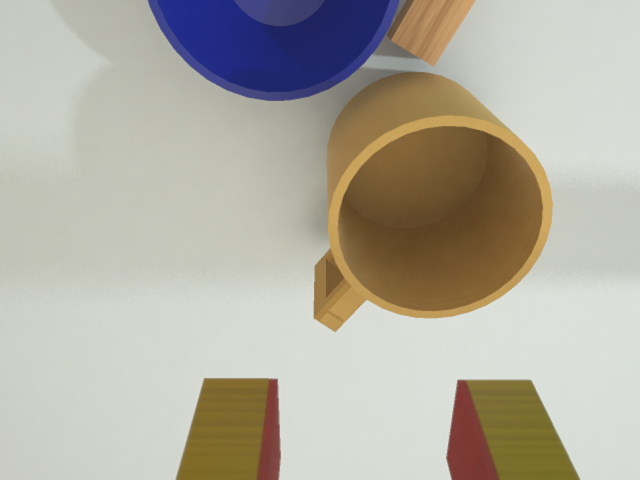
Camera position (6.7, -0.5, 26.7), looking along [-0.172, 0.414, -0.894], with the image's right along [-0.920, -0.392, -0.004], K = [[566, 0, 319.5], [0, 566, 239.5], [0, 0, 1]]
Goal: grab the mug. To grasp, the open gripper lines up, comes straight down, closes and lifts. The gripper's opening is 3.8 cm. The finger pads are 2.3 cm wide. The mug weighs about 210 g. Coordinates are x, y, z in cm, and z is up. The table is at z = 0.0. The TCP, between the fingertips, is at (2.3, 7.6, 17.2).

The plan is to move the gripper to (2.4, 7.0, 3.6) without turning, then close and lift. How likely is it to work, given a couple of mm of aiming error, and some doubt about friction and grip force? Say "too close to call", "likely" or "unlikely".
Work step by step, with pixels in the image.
Open fingertips: (302, 177) and (390, 177)
Their height above the table: 3.6 cm
Way in: clear.
The fingers overlap it by 4.4 cm from their tips.
Width at the pads: 0.6 cm
Once gripped, the pads press on it about 5° from head-on.
Weight: about 210 g
Center of mass: (410, 190), 3.5 cm horizontally from the middle of where it's gripped
The pads can hold that.
Answer: likely
